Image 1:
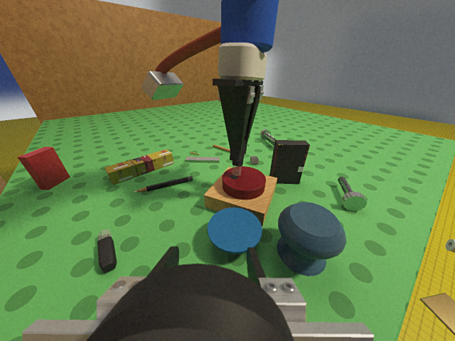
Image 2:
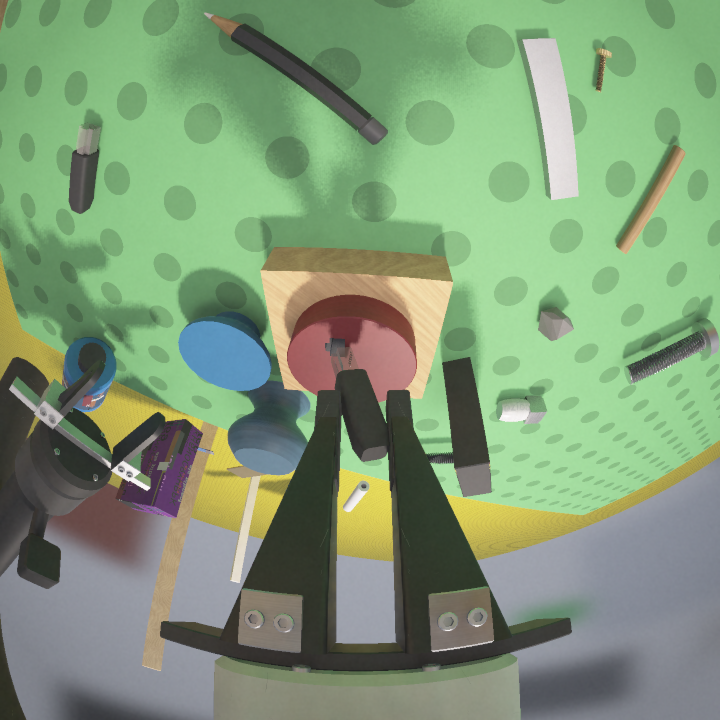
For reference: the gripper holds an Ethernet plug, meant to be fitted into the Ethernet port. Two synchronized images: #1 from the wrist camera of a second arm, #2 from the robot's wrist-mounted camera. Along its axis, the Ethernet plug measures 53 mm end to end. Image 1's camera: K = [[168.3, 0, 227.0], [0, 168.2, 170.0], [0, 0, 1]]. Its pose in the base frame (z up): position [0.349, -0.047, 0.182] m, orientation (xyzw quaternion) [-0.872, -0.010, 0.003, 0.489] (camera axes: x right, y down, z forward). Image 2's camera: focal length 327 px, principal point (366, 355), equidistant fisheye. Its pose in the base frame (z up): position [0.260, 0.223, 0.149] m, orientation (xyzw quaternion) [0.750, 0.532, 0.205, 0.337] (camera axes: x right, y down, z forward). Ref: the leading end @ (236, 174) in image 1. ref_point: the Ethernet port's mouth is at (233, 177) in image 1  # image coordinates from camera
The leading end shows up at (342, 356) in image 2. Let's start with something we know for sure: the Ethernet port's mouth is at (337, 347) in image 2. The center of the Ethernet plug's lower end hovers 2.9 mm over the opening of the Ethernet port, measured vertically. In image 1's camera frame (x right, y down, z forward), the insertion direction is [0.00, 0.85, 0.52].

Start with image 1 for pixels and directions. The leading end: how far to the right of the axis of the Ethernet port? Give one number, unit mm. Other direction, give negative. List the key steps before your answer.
Leading end at (236, 174), Ethernet port at (233, 177)
Gap along the axis ≈ 2.9 mm
Pushed straight in, it lands at (236, 176)
Its miss has a component of 2.1 px to the right
Scale that way ≈ 0.66 px/mm
Offset = 2.1 / 0.66 = 3.2 mm
So: 3.2
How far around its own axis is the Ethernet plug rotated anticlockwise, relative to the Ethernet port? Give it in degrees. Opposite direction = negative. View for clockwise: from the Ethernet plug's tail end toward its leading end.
-8
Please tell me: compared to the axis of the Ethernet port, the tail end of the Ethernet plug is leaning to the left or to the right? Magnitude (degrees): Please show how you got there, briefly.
Leading end at (236, 174)
10 mm back along its center line: (236, 168)
If it were straight, that would be at (236, 169)
The difference has a component of 0.6 px to the right
At about 0.67 px/mm, that's 0.6 / 0.67 = 0.9 mm
Its tail end leans asin(0.9 / 10) = 5° that way, so its leading end points to the left
So: 5° right
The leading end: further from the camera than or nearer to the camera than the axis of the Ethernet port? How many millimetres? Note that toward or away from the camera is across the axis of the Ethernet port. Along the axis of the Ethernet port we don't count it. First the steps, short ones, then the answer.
Image 1: leading end at (236, 174), Ethernet port at (233, 177)
Image 2: leading end at (342, 356), Ethernet port at (337, 347)
Let g be the gap along the axis, d the offset away from image 1's camera, and s the offset to the right in image 1
s ≈ 3.2 mm
In image 1 it looks 3.4 mm out along the axis: 0.83 g + 0.55 d = 3.4
In image 2 it looks 3.0 mm across the axis (right is positive): 0.88 d + 0.48 s = 3.0
Solving: g = 3.0 mm, d = 1.7 mm
So: 1.7 mm further
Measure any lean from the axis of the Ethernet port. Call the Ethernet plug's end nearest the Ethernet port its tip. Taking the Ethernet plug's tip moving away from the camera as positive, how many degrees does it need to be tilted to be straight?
18°
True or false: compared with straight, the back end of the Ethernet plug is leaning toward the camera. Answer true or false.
false
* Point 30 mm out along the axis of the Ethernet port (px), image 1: (234, 159)
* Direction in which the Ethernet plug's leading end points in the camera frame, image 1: [-0.11, 0.97, 0.23]
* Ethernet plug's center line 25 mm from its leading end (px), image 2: (355, 396)
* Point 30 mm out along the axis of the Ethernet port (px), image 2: (329, 399)
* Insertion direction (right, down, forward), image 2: [0.05, -0.72, 0.69]
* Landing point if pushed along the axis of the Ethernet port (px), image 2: (343, 351)
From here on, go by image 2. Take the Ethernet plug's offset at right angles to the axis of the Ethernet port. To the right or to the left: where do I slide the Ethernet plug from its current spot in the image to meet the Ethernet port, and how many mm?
To the left, 3.0 mm
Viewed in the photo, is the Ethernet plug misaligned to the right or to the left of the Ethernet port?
Right
